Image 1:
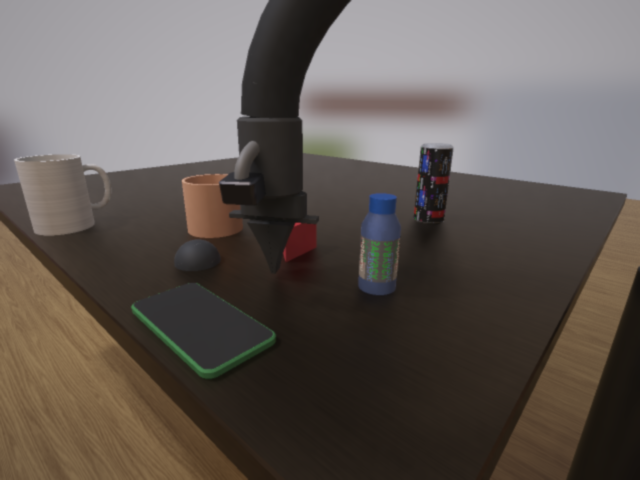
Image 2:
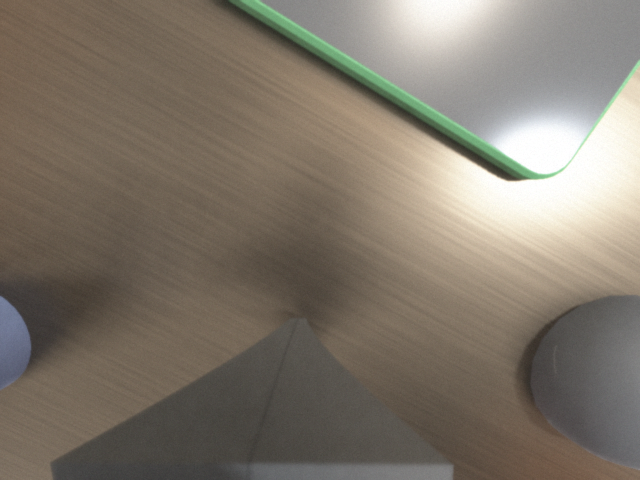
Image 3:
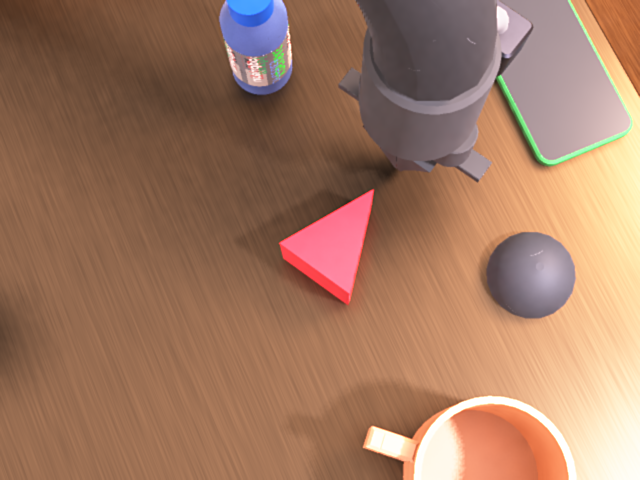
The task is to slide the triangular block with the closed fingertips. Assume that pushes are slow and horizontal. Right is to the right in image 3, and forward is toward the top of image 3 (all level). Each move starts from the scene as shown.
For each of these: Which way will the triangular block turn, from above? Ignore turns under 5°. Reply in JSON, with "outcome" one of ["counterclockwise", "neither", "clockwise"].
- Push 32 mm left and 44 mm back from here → {"outcome": "neither"}
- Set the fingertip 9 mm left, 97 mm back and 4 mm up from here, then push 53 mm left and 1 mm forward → {"outcome": "clockwise"}
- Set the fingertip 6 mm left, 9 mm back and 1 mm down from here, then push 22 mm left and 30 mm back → {"outcome": "neither"}
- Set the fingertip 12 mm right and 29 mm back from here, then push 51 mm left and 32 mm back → {"outcome": "counterclockwise"}
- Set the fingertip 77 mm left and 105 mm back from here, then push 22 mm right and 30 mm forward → {"outcome": "neither"}
